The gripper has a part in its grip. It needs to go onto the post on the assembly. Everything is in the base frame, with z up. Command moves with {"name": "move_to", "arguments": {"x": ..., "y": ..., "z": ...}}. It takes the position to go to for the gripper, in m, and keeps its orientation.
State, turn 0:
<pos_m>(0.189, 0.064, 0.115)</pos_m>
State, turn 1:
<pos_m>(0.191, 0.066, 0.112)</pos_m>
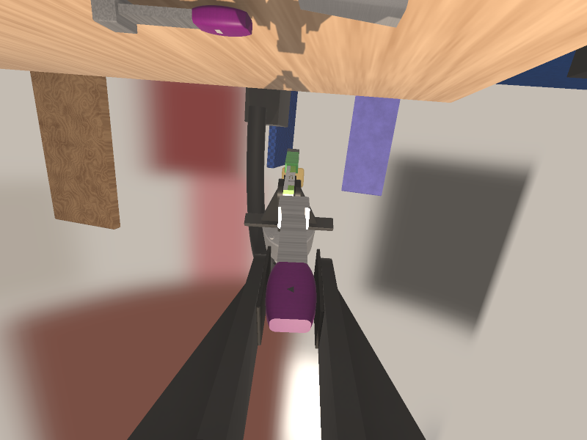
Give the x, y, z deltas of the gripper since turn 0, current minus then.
(0.002, 0.002, -0.003)

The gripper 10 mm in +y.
{"name": "move_to", "arguments": {"x": 0.191, "y": 0.076, "z": 0.112}}
